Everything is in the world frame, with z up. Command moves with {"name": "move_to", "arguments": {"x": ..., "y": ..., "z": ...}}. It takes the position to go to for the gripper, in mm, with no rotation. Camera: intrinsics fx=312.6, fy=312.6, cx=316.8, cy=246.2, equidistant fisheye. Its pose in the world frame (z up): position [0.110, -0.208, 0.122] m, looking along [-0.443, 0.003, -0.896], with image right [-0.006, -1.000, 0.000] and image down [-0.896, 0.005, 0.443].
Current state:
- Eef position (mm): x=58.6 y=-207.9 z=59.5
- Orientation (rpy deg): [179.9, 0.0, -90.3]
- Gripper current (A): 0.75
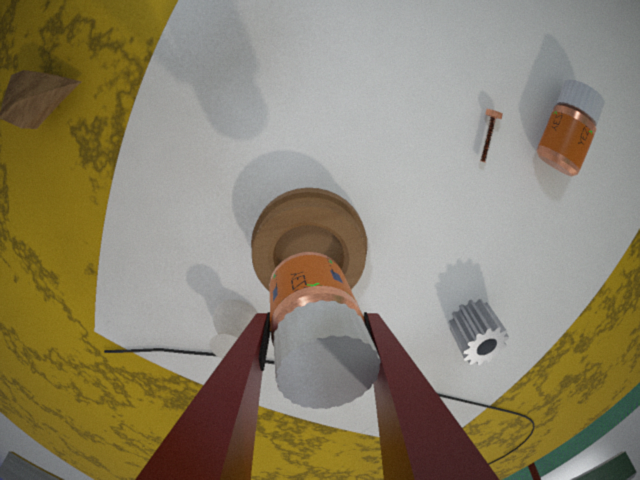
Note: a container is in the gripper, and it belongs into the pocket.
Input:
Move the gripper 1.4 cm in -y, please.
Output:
{"name": "move_to", "arguments": {"x": 58.6, "y": -221.9, "z": 59.5}}
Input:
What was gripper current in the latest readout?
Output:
0.75 A
